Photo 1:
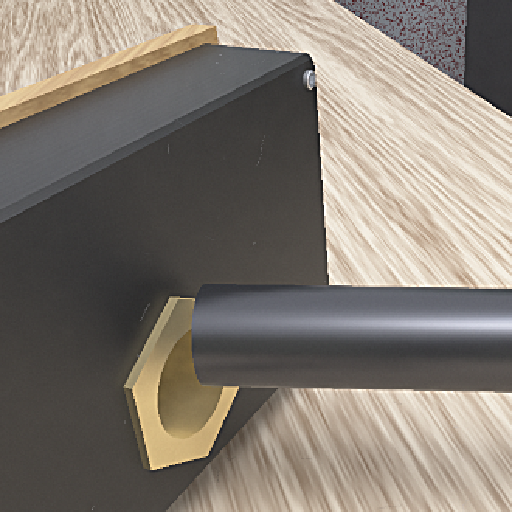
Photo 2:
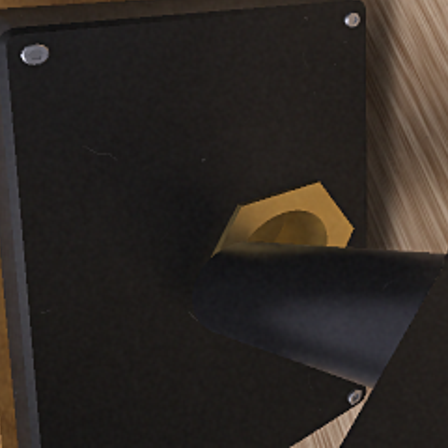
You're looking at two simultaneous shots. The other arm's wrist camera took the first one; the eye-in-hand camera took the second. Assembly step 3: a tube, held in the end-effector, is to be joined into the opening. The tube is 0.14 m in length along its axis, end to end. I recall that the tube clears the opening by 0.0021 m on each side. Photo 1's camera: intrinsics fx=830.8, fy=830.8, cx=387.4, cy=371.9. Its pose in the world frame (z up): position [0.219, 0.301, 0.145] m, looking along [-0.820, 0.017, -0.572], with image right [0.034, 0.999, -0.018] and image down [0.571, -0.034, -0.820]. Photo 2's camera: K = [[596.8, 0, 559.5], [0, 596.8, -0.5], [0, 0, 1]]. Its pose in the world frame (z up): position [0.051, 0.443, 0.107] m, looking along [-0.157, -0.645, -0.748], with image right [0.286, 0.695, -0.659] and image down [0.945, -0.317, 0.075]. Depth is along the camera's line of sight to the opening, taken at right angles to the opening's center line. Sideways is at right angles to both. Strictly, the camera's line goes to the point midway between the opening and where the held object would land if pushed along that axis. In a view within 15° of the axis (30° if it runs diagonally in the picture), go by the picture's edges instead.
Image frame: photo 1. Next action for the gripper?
Tilt the tube's rear end 12.9° toward the bottom of the picture and 16.5° to the near side, pivoting on its leading end. Move the tube 10.4 mm toward the bottom of the picture and 8.8 mm to the far side. Then slide it straight in.
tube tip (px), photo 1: (205, 335)
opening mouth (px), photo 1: (193, 382)
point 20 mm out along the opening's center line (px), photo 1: (273, 403)
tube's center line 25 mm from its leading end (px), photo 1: (326, 337)
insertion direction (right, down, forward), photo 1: [-0.92, -0.22, 0.34]
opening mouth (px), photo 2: (283, 256)
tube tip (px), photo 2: (239, 286)
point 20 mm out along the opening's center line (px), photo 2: (319, 287)
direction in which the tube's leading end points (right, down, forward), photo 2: [-0.72, 0.24, 0.65]
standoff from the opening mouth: 5.5 mm
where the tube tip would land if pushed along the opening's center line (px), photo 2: (231, 277)
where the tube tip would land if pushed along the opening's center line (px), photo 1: (183, 330)
